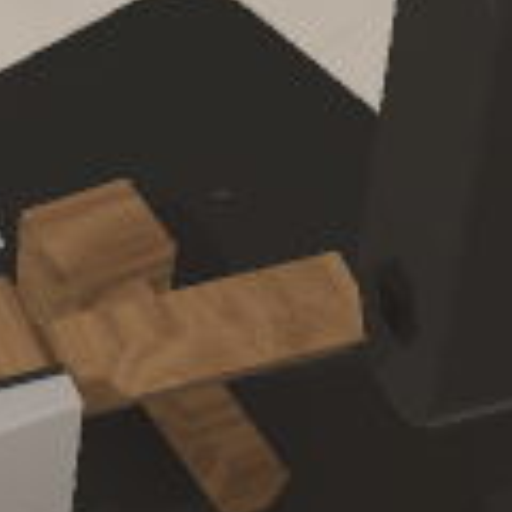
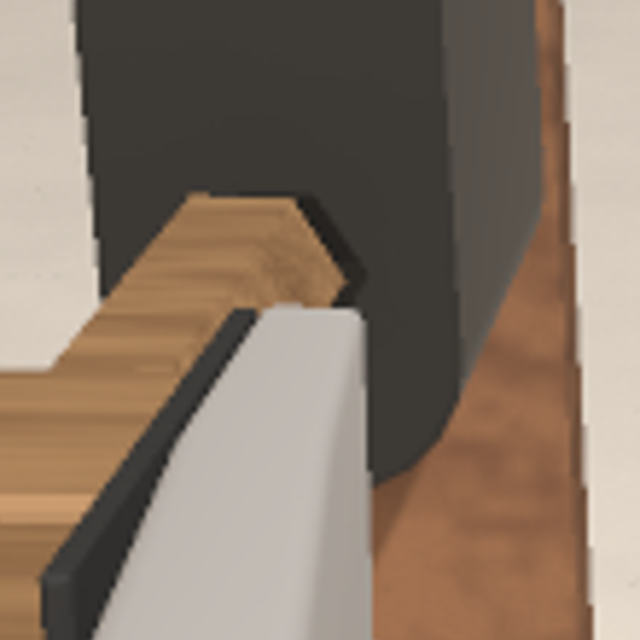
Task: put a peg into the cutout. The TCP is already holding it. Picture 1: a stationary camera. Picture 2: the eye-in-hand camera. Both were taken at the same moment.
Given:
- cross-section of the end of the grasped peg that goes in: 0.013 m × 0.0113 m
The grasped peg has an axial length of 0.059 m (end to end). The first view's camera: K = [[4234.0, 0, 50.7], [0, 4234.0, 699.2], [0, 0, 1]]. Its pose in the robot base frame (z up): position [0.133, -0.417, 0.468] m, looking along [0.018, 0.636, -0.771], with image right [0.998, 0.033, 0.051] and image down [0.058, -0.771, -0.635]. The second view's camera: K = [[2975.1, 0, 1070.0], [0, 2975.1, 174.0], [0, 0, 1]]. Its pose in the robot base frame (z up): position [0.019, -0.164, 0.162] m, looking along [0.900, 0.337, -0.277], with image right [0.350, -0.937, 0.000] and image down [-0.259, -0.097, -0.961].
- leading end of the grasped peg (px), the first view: (342, 300)
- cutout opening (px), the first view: (396, 299)
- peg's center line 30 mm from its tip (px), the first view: (115, 357)
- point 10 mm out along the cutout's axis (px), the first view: (322, 317)
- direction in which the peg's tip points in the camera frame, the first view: [0.93, -0.25, 0.25]
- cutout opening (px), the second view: (270, 275)
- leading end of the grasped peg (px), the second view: (245, 278)
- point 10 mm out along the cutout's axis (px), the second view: (237, 322)
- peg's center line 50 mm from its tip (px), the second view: (18, 602)
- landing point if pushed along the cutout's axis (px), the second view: (270, 244)
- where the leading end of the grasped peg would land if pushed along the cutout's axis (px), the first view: (399, 287)
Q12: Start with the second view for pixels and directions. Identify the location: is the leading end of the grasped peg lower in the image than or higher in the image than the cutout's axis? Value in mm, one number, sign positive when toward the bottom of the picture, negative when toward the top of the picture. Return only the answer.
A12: -2
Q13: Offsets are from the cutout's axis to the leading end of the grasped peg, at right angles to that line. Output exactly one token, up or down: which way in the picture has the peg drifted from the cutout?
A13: up
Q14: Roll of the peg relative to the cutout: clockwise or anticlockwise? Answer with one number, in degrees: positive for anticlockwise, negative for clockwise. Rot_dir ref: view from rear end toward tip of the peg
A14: -2
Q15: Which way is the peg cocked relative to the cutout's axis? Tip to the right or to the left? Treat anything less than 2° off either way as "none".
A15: none
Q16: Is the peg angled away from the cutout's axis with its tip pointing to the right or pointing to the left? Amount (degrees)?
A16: 0°
